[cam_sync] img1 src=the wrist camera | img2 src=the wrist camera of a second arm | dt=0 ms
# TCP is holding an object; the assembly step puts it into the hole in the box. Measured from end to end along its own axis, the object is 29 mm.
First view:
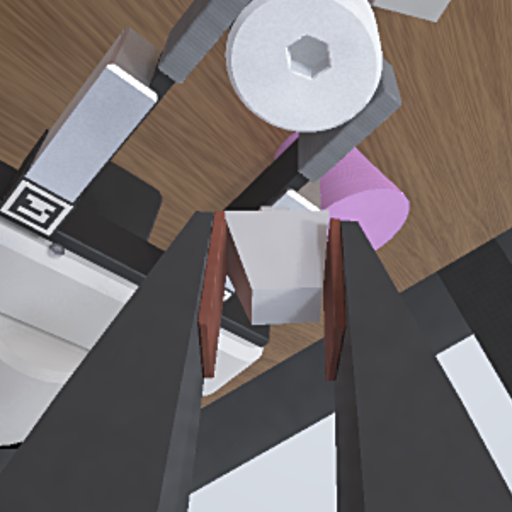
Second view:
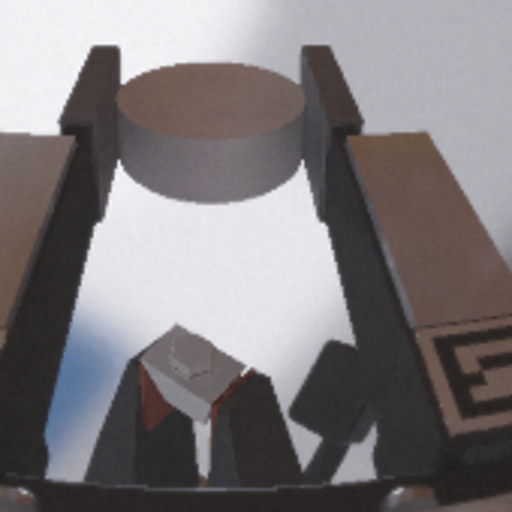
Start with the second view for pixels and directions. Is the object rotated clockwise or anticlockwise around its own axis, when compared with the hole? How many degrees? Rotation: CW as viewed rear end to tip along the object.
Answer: Anticlockwise, 18°
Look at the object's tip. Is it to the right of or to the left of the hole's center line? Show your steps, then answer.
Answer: Tip at [192, 349], hole at [215, 153]
Gap along the axis ≈ 46.5 mm
Pushed straight in, it lands at [191, 195]
Its miss has a component of 24.0 px to the left
Scale that way ≈ 4.6 px/mm
Offset = 24.0 / 4.6 = 5.2 mm
=> Left
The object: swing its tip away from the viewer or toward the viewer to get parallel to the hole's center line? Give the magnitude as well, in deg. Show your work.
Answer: Tip at [192, 349]
20 mm back along its center line: [194, 388]
If it were straight, that would be at [193, 399]
The difference has a component of 10.9 px away from the viewer
At about 2.74 px/mm, that's 10.9 / 2.74 = 4.0 mm
Its rear end leans asin(4.0 / 20) = 12° that way, so its tip points toward the viewer
=> Away, 12°
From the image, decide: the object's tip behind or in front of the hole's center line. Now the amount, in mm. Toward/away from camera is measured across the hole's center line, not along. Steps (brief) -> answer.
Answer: The second view: tip at [192, 349], hole at [215, 153]
The first view: tip at [273, 224], hole at [308, 57]
Let g be the gap along the axis, d the offset away from the second view's camera, and s the offset to the right in the second view
s ≈ -5.2 mm
In the second view it looks 49.4 mm out along the axis: 0.87 g - 0.49 d - 0.01 s = 49.4
In the first view it looks -8.4 mm across the axis (right is positive): 0.68 d - 0.73 s = -8.4
Solving: g = 46.6 mm, d = -17.9 mm
=> In front, 17.9 mm
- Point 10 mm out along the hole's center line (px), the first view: [308, 76]
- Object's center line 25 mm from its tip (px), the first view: [285, 293]
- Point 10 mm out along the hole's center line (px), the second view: [215, 189]
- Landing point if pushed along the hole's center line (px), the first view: [279, 114]
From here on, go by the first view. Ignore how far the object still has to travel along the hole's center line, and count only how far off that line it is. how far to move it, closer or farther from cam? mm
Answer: closer, 17.1 mm
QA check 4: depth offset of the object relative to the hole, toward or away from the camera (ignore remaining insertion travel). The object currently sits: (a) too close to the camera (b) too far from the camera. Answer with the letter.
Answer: b
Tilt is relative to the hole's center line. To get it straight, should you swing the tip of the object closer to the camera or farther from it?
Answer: closer
